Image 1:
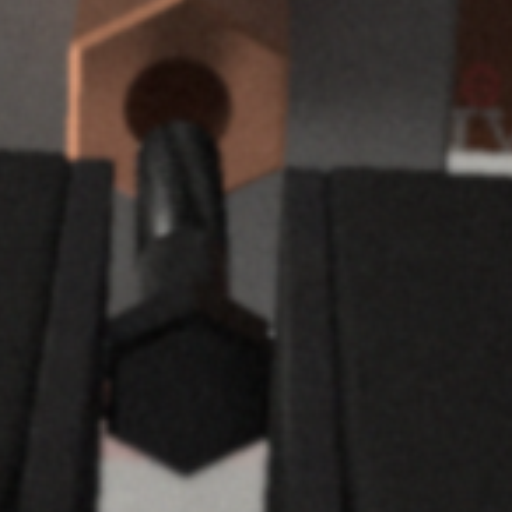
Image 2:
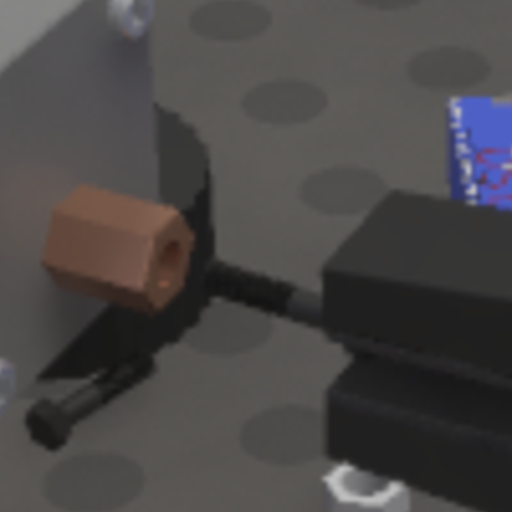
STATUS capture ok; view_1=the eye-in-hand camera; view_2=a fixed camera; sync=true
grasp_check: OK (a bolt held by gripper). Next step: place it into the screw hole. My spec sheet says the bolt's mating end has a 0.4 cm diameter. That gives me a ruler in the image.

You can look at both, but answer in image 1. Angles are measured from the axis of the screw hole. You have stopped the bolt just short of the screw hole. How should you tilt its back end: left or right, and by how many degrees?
Left, 3°
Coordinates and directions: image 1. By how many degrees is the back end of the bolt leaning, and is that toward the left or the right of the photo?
3°, toward the right.
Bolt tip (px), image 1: (178, 159)
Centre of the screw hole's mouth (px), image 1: (178, 108)
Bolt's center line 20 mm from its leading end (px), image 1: (189, 394)
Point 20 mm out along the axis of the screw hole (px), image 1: (162, 322)
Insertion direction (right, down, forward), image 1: [-0.01, -0.23, 0.97]
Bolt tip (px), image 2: (209, 276)
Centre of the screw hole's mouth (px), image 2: (168, 262)
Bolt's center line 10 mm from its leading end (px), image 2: (291, 302)
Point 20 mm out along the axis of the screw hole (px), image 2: (332, 307)
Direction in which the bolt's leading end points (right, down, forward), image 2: [-0.93, -0.27, 0.26]
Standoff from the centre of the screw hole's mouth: 5 mm
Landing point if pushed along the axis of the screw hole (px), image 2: (168, 264)
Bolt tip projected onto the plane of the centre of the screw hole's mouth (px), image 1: (181, 111)
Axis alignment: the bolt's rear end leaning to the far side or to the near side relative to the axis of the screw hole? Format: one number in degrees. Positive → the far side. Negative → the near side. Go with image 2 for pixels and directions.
+2
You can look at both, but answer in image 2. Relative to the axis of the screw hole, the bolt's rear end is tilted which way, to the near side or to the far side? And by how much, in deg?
Far side, 2 deg
